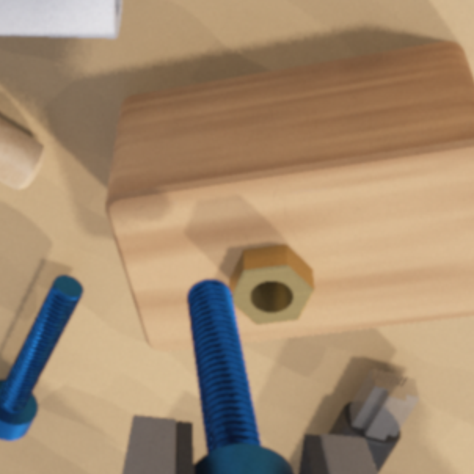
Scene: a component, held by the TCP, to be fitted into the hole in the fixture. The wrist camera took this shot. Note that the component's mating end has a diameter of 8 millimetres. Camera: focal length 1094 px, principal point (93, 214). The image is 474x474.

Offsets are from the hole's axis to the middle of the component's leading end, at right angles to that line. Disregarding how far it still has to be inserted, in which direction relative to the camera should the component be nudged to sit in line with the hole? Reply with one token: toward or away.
away
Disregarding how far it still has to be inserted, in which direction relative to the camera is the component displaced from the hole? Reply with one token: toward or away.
toward
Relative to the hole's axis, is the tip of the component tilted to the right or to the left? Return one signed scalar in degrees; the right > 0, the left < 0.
-7
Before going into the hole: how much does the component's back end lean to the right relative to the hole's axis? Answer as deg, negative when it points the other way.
+7
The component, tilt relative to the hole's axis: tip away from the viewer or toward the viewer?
Away
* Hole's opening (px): (271, 297)
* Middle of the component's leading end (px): (208, 295)
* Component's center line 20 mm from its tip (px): (221, 370)
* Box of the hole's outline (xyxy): [249, 280, 293, 313]
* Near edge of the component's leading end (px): (208, 277)
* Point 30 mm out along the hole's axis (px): (276, 414)
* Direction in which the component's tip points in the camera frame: [-0.01, -0.52, 0.85]
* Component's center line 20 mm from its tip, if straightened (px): (206, 379)
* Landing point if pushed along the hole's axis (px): (210, 236)
